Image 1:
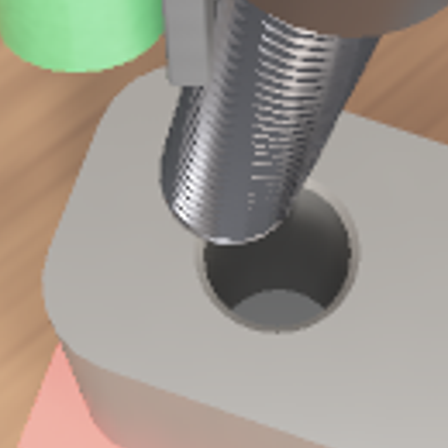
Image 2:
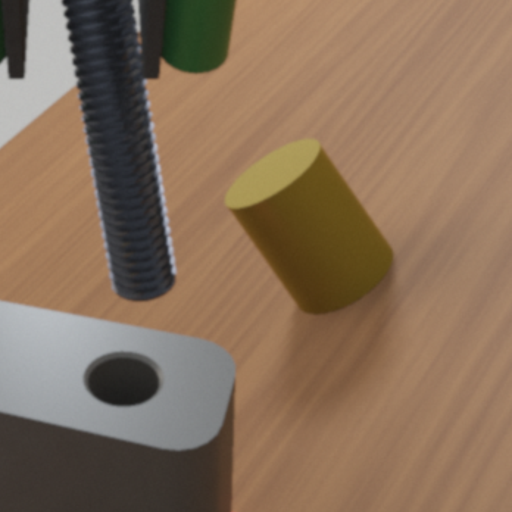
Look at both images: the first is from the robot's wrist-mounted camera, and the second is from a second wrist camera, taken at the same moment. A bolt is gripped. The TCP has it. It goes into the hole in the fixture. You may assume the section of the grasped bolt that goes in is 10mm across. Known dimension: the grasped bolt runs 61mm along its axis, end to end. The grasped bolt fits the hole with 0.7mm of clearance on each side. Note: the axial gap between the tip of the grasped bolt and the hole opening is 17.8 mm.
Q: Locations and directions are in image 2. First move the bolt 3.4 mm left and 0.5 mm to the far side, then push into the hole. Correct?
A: Not yet. Tilt the bolt's tail end 7.6 degrees right, pivoting on its tip. Then make that move, and slide it straight in.
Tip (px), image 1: (228, 178)
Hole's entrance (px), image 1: (277, 251)
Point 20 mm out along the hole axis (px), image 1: (276, 179)
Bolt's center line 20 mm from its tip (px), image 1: (264, 90)
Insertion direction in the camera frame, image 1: [-0.03, 0.38, 0.93]
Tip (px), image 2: (144, 283)
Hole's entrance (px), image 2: (123, 377)
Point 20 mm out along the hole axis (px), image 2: (121, 268)
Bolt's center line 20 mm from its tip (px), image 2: (124, 165)
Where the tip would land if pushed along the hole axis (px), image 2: (145, 380)
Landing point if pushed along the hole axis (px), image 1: (233, 242)
